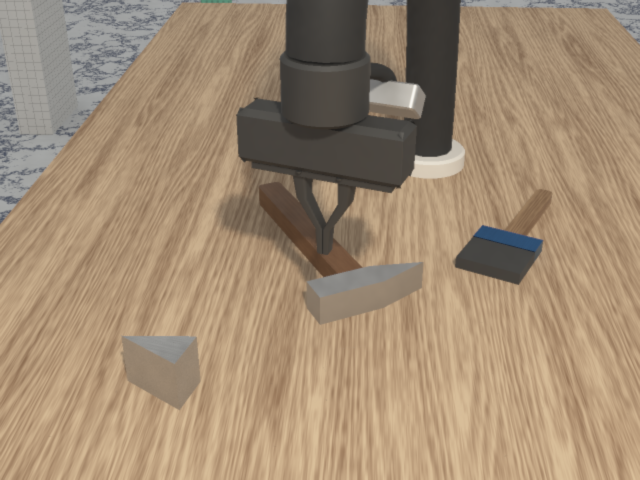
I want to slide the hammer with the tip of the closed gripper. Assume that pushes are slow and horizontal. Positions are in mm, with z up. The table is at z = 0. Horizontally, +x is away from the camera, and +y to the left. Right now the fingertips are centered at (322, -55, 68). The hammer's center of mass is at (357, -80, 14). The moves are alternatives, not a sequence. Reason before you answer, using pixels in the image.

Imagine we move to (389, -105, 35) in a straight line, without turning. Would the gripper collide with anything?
Path of the gripper's tip: (324, 251) to (378, 245)
Height above the table: 68 mm to 35 mm
Nothing is in the way.
Answer: No.

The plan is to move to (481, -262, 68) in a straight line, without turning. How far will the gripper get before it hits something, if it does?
Path of the gripper's tip: (324, 251) to (532, 170)
Height above the table: 68 mm to 68 mm
Nothing is in the way.
Answer: All the way

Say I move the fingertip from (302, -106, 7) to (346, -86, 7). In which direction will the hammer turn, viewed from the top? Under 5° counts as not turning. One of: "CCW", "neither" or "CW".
Center of mass: (352, 284)
Path: (385, 325) to (359, 296)
Looking along the push, its line passes 1 mm right of the center of mass.
That leaves almost no lever to turn it.
Answer: neither

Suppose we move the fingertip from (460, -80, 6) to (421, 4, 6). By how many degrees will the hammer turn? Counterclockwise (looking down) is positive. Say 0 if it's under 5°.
Center of mass: (352, 284)
Path: (349, 235) to (263, 255)
Looking along the push, its line passes 93 mm right of the center of mass.
Pushing on the right turns it counterclockwise.
Answer: 35

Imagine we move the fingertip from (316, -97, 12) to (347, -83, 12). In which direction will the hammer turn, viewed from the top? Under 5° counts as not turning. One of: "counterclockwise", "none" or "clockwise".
Center of mass: (352, 284)
Path: (374, 311) to (356, 292)
Looking along the push, its line passes 1 mm left of the center of mass.
That leaves almost no lever to turn it.
Answer: none

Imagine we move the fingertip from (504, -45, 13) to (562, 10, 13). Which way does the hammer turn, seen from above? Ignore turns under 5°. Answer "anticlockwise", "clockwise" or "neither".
Center of mass: (352, 284)
Path: (314, 209) to (265, 185)
Looking along the push, its line passes 76 mm right of the center of mass.
The fingertip meets that side 71° from head-on, so it slides along it, and the force ends up near the center of mass.
Answer: neither

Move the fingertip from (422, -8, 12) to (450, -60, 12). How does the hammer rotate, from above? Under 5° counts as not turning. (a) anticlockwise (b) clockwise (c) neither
Center of mass: (352, 284)
Path: (275, 249) to (328, 235)
Looking along the push, its line passes 91 mm left of the center of mass.
Pushing on the left turns it clockwise.
Answer: b
